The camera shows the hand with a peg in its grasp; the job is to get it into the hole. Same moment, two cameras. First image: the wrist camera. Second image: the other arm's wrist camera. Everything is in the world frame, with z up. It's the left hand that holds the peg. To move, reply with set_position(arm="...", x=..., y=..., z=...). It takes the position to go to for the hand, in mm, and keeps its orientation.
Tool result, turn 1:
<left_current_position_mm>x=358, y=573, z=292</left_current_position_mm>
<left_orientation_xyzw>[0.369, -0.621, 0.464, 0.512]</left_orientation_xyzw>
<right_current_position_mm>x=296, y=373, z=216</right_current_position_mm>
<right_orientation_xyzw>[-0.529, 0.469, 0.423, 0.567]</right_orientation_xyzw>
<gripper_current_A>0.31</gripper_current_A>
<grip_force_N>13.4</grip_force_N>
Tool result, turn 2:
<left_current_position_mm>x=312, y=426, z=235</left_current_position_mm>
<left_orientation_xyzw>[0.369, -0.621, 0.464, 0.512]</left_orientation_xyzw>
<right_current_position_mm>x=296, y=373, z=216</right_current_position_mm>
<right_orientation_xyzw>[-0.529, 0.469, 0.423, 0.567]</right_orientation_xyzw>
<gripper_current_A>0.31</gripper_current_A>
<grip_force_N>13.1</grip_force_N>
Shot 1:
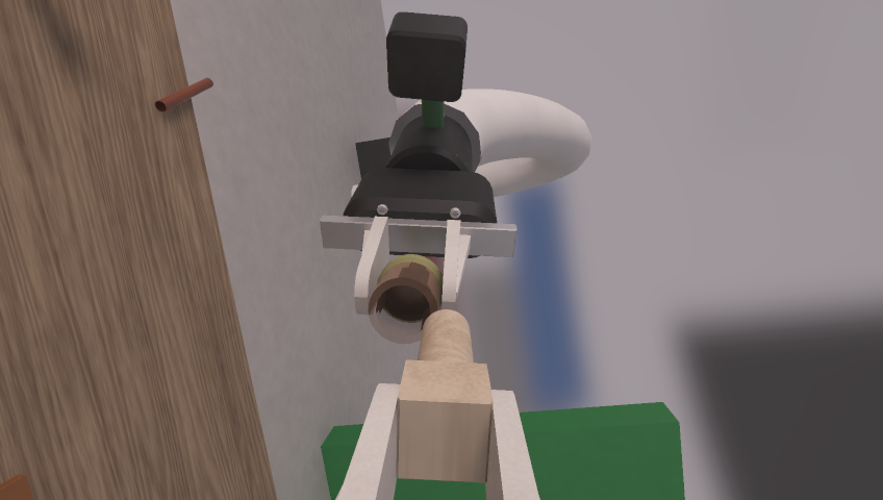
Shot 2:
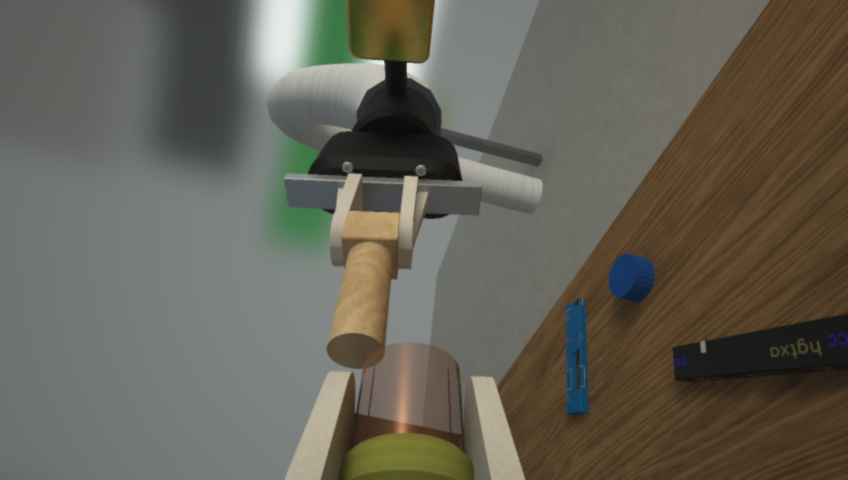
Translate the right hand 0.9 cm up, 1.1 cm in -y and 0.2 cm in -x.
set_position(arm="right", x=294, y=362, z=225)
